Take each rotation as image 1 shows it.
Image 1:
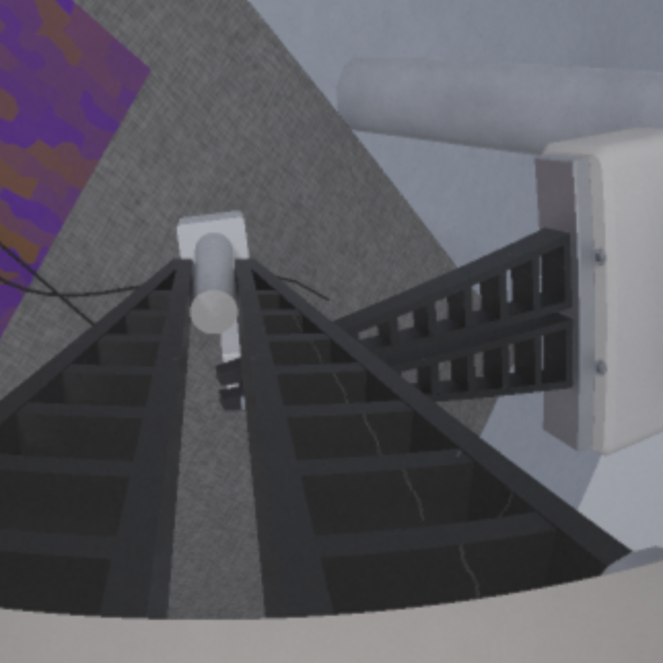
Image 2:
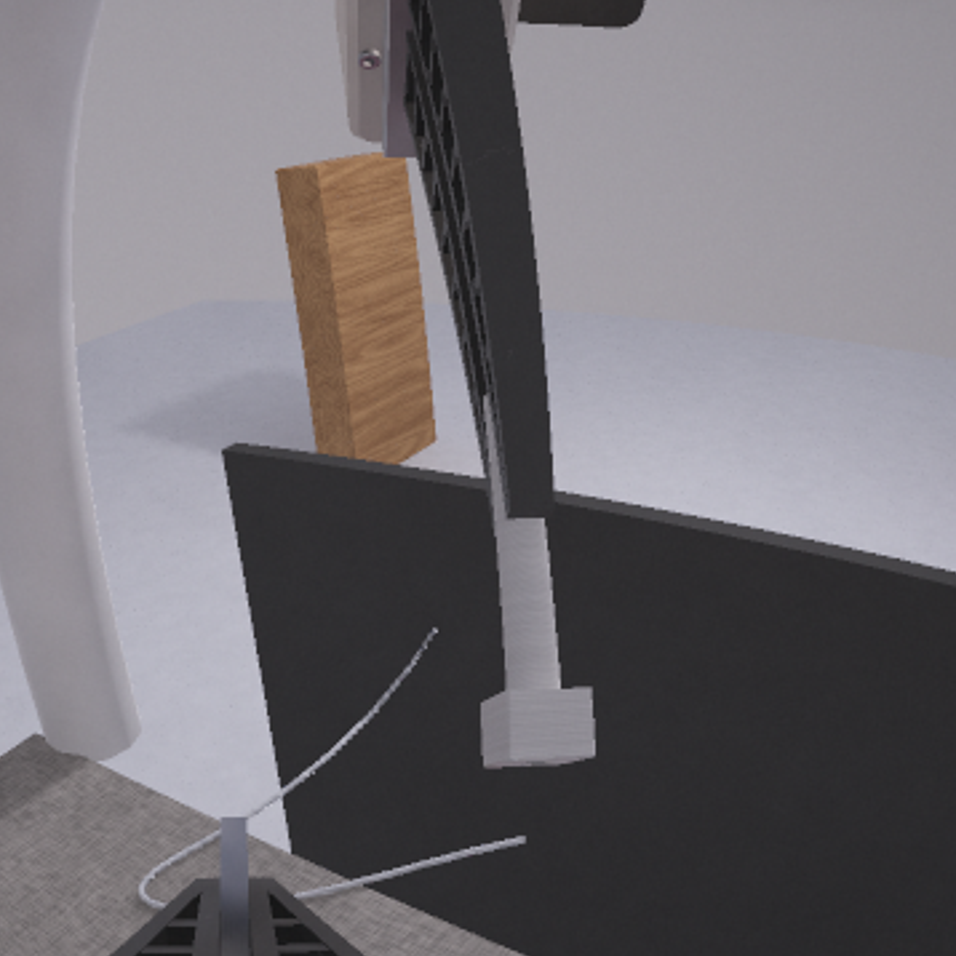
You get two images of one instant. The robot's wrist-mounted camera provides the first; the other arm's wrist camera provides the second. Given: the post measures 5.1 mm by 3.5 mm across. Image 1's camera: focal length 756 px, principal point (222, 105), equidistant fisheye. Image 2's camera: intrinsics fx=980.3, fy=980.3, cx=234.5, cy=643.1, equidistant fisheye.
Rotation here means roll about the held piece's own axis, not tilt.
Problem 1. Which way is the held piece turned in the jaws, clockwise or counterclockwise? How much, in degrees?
7° counterclockwise

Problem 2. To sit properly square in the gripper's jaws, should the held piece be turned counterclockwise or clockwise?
Clockwise
